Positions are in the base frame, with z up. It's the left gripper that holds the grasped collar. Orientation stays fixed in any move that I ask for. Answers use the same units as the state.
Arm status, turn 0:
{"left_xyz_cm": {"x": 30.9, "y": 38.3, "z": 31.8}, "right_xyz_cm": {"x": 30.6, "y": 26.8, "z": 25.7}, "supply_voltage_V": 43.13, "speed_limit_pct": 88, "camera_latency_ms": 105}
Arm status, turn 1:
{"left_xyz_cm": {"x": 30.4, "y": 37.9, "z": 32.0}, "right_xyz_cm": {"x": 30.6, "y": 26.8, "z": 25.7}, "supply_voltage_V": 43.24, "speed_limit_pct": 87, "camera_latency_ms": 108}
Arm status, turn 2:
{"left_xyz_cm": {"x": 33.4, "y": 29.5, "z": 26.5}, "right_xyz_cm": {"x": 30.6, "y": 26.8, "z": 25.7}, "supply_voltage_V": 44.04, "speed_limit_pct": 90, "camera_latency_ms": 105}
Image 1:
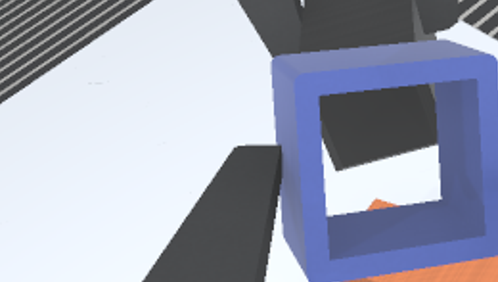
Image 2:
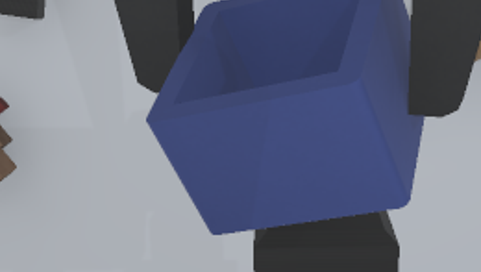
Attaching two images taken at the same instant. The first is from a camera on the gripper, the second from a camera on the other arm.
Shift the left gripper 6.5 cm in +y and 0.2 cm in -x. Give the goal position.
{"x": 33.2, "y": 36.0, "z": 26.5}

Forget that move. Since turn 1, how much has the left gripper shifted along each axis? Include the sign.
{"x": 3.0, "y": -8.4, "z": -5.5}
